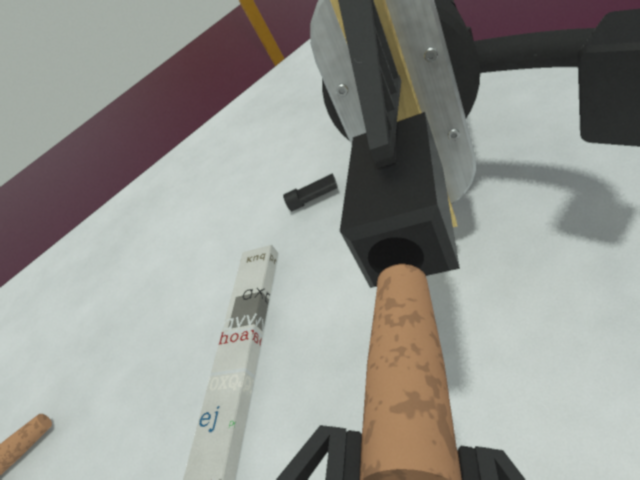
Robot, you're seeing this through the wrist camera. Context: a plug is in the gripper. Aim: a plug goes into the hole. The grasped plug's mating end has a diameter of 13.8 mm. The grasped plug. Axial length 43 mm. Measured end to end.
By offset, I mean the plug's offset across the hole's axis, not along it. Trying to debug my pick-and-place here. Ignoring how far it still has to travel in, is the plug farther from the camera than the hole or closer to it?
Closer
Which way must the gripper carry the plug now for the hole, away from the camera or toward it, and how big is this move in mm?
Away from the camera, 5.9 mm.
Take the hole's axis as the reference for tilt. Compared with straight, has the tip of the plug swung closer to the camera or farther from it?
farther
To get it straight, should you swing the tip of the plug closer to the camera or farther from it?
closer
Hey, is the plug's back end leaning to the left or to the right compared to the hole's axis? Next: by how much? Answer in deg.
0°
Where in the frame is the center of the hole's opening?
(395, 258)
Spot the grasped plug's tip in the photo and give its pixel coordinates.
(402, 283)
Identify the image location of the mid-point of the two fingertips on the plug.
(407, 445)
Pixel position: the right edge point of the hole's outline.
(424, 258)
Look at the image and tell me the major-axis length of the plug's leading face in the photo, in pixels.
50 px
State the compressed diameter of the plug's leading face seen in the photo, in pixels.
36 px
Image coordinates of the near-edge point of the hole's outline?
(395, 237)
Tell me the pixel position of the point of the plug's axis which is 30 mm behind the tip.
(406, 407)
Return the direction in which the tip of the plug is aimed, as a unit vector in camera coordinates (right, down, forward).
[0.12, -0.61, 0.78]
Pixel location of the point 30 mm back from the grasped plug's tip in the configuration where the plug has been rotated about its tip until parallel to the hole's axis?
(405, 412)
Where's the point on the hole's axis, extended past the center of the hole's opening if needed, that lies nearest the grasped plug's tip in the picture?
(396, 300)
